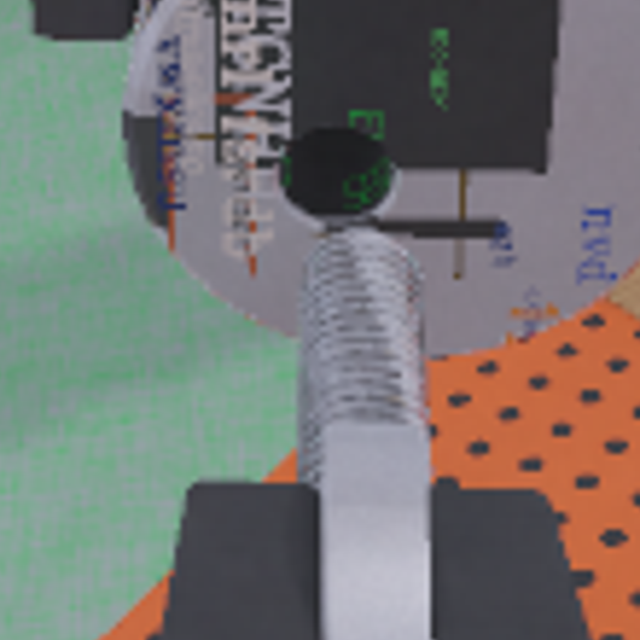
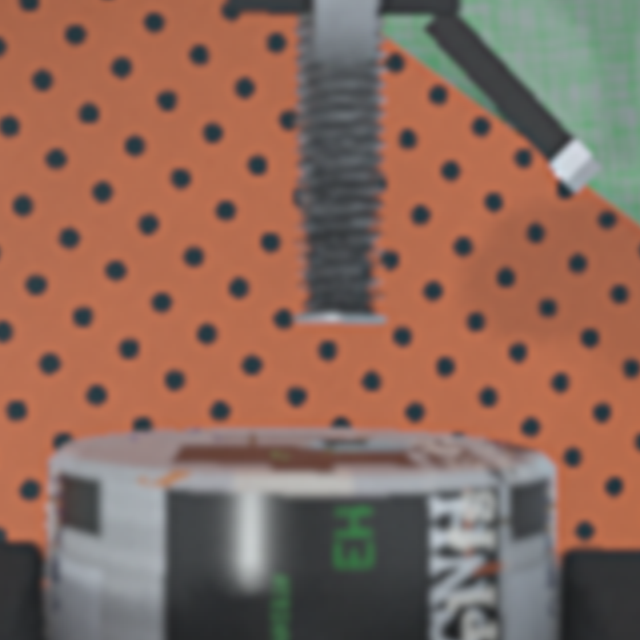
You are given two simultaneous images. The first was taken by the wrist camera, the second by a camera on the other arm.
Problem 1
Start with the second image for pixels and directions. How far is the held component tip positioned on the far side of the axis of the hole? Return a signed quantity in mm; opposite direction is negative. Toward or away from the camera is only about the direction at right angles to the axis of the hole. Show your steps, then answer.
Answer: The second image: tip at (339, 322), hole at (360, 444)
The first image: tip at (360, 275), hole at (335, 178)
Let g be the gap along the axis, d the offset away from the second image's camera, and s the offset to the right in the second image
s ≈ -2.1 mm
In the second image it looks 12.4 mm out along the axis: 1.0 g + 0.1 d = 12.4
In the first image it looks 7.8 mm out along the axis: 0.58 g + 0.81 d - 0.06 s = 7.8
Solving: g = 12.3 mm, d = 0.6 mm
=> 0.6
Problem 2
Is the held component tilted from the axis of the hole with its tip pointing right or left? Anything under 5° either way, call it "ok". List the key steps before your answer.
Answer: Tip at (339, 322)
30 mm back along its center line: (340, 39)
If it were straight, that would be at (340, 39)
The difference has a component of 0.0 px left
At about 9.39 px/mm, that's 0.0 / 9.39 = 0.0 mm
Its back end leans asin(0.0 / 30) = 0° that way
=> ok
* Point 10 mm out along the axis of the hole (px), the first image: (335, 249)
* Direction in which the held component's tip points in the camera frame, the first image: [0.05, -0.47, 0.88]
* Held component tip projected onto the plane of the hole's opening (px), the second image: (339, 443)
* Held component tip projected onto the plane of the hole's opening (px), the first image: (359, 186)
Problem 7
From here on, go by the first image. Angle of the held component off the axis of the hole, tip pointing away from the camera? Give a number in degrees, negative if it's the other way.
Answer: 0
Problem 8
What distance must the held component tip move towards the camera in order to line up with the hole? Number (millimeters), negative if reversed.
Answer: 0.8
